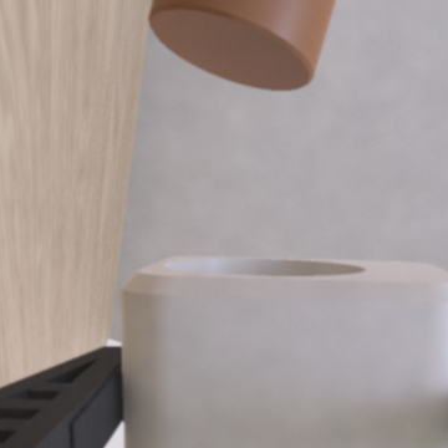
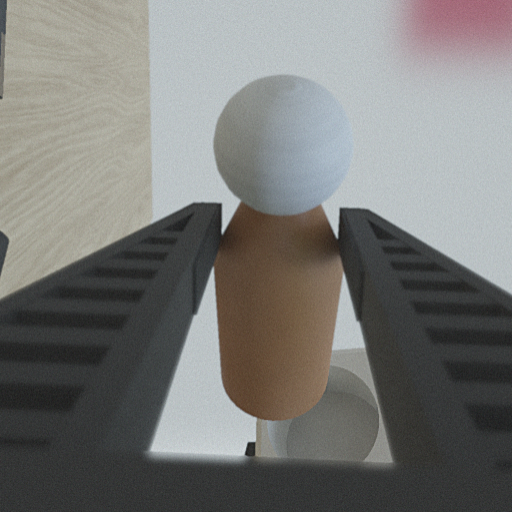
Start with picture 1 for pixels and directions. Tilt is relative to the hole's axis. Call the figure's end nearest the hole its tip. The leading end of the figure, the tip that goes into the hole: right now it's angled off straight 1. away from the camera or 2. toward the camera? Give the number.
2
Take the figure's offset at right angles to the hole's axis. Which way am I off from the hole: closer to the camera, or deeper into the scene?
Deeper into the scene.
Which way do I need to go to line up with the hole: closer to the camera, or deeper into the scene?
Closer to the camera.
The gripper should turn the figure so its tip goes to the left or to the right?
So the tip goes to the right.
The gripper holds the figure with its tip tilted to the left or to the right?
The tip is tilted to the left.
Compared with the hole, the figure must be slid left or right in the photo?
Right
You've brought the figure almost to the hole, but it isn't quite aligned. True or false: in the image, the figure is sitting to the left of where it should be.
True
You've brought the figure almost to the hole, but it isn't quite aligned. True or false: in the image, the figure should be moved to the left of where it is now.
False
